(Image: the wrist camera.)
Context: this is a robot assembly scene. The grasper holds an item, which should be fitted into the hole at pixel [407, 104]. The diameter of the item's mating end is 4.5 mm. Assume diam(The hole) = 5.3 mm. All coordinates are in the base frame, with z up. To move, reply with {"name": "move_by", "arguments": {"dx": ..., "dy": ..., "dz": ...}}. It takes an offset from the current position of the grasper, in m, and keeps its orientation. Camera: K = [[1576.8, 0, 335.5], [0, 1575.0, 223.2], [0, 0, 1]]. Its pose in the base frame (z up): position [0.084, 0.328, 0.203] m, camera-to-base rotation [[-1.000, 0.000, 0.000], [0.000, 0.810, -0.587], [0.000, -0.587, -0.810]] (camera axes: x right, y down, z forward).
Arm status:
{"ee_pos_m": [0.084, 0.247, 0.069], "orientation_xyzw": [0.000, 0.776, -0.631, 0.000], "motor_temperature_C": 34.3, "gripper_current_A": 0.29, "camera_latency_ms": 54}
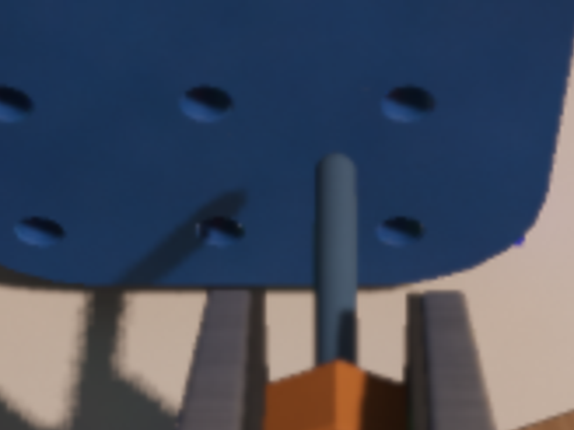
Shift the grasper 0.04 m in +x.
{"name": "move_by", "arguments": {"dx": 0.040, "dy": 0.000, "dz": 0.000}}
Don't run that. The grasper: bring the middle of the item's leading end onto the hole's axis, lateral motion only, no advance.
{"name": "move_by", "arguments": {"dx": -0.008, "dy": 0.000, "dz": 0.001}}
